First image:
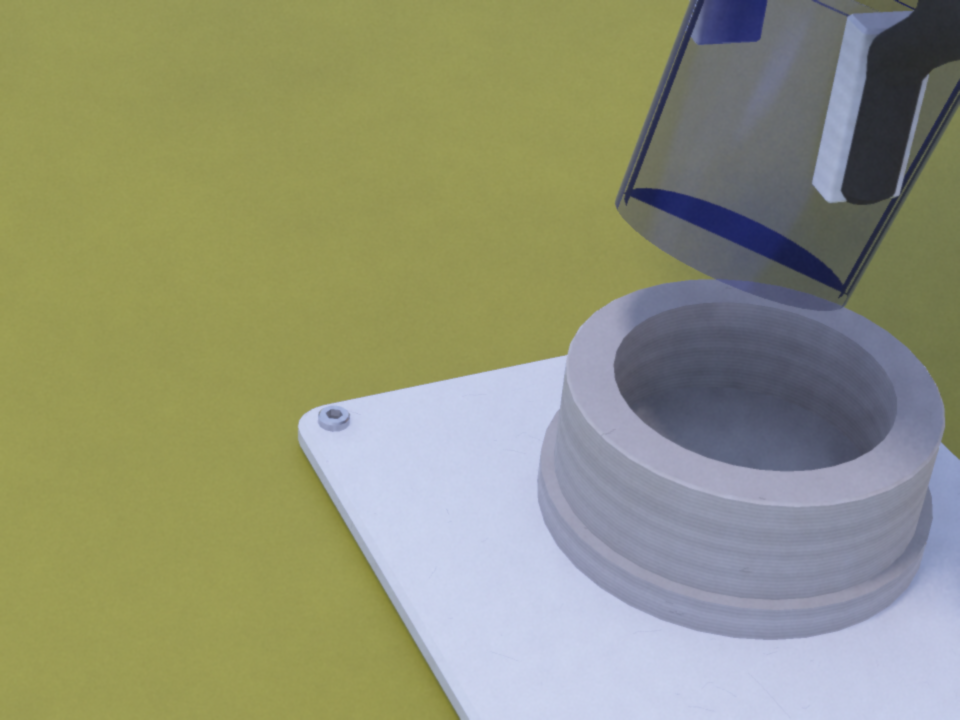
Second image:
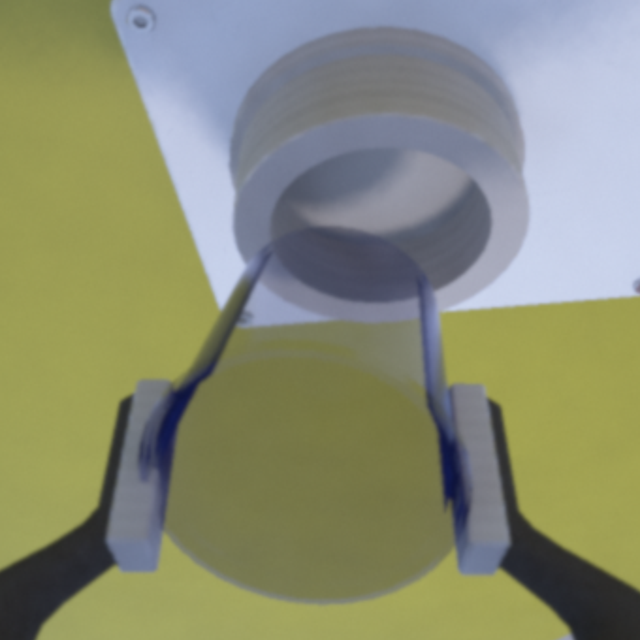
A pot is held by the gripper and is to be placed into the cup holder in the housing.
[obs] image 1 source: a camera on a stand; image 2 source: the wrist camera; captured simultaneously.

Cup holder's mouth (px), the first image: (754, 381)
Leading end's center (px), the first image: (731, 248)
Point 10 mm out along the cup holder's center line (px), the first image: (766, 324)
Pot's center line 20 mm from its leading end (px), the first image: (790, 121)
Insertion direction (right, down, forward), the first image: [-0.08, 0.81, 0.58]
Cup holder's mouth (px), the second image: (380, 233)
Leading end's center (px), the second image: (334, 319)
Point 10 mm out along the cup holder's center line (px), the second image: (382, 273)
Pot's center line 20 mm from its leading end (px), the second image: (321, 390)
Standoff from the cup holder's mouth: 18 mm
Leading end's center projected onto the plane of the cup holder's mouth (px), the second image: (334, 244)
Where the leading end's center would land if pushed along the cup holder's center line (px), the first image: (712, 350)
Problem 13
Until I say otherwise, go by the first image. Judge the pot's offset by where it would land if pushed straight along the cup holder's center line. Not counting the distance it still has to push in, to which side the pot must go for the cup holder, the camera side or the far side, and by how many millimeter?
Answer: To the camera side, 6 mm.
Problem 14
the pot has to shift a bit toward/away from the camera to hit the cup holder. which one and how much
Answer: toward, 6 mm
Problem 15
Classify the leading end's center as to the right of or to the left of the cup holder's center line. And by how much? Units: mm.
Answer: 7 mm left
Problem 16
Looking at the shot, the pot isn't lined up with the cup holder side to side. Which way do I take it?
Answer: Right
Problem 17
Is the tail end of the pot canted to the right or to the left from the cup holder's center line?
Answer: Right
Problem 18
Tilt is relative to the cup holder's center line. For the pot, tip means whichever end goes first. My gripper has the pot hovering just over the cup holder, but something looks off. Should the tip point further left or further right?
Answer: Further right.
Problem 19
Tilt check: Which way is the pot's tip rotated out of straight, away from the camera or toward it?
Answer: The tip is rotated 15.8° toward the camera.
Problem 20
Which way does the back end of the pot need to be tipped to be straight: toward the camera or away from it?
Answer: The back end needs to be tipped toward the camera.
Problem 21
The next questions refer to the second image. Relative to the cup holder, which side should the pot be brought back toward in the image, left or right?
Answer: Right
